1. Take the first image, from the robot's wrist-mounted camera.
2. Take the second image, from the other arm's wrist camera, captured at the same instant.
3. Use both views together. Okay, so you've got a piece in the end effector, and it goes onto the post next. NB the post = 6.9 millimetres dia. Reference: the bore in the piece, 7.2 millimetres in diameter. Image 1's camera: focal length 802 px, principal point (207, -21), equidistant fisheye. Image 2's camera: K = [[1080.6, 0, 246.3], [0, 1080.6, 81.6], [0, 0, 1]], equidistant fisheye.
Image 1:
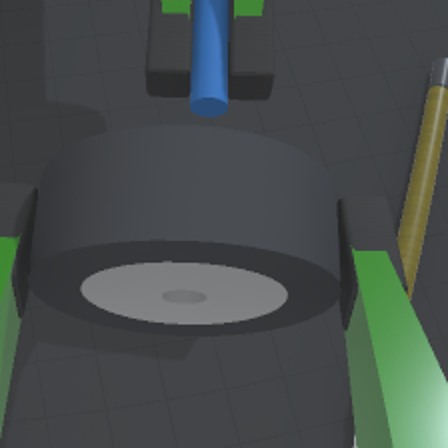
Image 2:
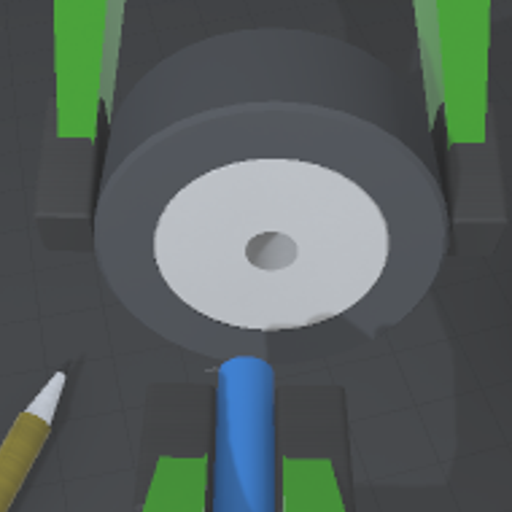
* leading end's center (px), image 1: (187, 194)
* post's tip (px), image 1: (208, 107)
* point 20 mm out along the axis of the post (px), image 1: (206, 207)
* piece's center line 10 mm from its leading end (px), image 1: (185, 250)
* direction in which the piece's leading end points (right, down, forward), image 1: [0.02, -0.76, 0.65]
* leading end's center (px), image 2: (271, 251)
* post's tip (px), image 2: (245, 374)
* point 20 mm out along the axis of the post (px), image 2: (247, 264)
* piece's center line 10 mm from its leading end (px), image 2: (270, 203)
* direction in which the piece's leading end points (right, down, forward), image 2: [-0.01, 0.56, -0.83]
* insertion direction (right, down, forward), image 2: [-0.01, 0.56, -0.83]
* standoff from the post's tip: 19.2 mm
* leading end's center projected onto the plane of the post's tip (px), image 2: (272, 357)
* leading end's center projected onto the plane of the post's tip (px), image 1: (191, 97)

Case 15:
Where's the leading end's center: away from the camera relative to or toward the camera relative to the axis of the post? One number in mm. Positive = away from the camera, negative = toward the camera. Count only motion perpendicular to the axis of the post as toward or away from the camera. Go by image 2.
-3.3

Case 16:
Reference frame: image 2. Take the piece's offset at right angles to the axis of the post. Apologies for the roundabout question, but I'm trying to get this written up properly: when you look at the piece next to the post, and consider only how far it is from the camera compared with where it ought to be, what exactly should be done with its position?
Move it farther from the camera

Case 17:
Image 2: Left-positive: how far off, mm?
-3.3 mm

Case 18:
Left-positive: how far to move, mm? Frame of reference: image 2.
3.3 mm
